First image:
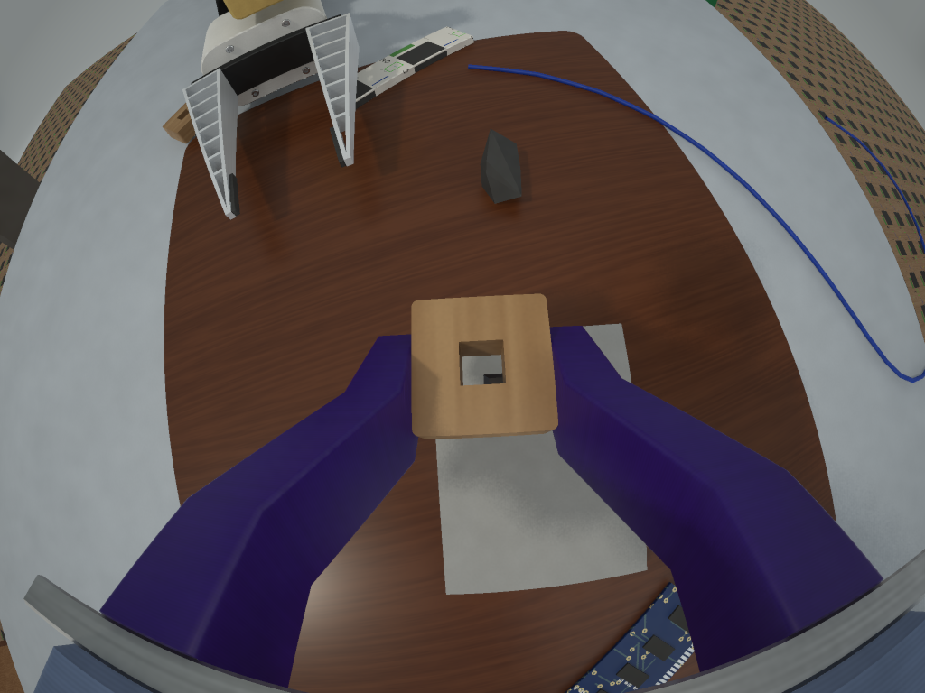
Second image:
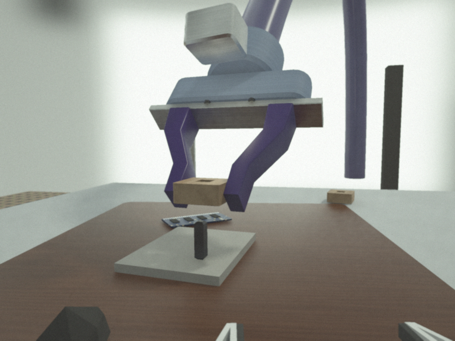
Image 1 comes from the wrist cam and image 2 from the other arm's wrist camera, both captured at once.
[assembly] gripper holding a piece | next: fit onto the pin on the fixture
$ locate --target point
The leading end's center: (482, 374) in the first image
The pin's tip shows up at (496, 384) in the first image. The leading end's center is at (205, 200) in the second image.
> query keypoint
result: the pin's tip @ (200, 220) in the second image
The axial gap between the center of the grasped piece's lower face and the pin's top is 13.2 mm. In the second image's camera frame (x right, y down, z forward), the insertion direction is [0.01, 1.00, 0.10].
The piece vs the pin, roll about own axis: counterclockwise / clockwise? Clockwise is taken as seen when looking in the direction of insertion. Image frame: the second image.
Clockwise
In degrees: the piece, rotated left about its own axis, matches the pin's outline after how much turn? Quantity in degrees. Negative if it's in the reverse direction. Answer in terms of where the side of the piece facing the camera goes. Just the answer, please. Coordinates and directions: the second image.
-2
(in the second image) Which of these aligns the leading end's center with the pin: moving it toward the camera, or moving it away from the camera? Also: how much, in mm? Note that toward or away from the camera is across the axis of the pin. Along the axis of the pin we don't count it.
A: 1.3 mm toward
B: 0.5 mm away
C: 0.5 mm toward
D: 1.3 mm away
D
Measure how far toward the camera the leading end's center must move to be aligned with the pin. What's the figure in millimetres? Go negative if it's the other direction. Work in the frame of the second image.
-1.3
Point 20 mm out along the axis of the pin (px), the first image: (498, 367)
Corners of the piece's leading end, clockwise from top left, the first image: (420, 319), (538, 313), (549, 433), (421, 439)
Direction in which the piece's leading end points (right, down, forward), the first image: [0.06, 0.28, 0.96]
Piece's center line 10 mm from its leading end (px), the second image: (205, 184)
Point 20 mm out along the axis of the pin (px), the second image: (200, 189)
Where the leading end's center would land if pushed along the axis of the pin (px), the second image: (205, 221)
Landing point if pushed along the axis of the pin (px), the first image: (483, 385)
